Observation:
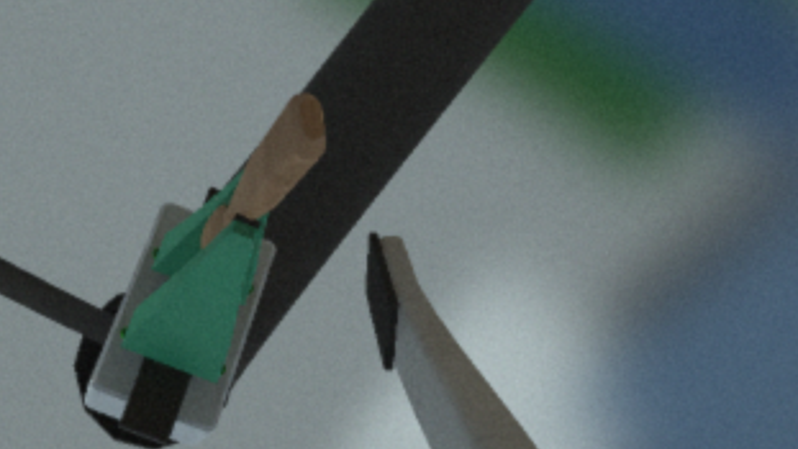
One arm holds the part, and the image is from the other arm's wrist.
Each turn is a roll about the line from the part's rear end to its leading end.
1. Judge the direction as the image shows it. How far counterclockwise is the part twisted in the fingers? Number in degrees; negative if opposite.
+23.9
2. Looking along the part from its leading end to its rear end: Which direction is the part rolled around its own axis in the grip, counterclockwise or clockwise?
Counterclockwise
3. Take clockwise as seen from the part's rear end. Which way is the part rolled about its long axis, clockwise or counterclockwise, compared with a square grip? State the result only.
Clockwise
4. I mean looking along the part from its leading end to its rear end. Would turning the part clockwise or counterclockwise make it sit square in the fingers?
Clockwise
